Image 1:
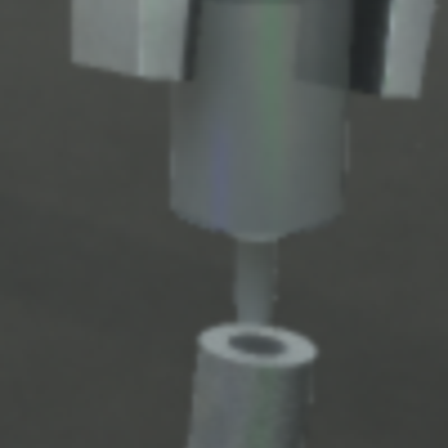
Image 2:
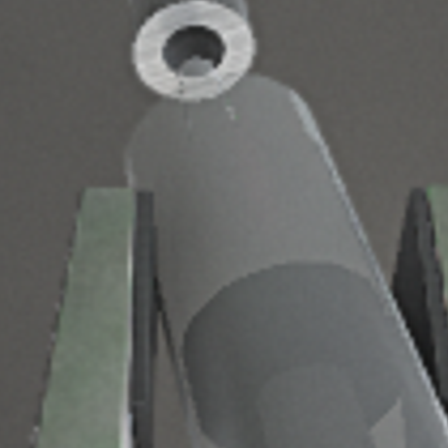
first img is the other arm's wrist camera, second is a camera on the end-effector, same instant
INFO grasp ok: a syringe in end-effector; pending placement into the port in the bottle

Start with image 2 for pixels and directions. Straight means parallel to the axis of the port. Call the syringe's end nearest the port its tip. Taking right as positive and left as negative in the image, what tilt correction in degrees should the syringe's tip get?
6°

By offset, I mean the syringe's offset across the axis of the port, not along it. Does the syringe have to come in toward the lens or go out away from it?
in

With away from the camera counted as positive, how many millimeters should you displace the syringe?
-1.2 mm

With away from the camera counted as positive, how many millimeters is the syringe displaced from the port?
1.2 mm
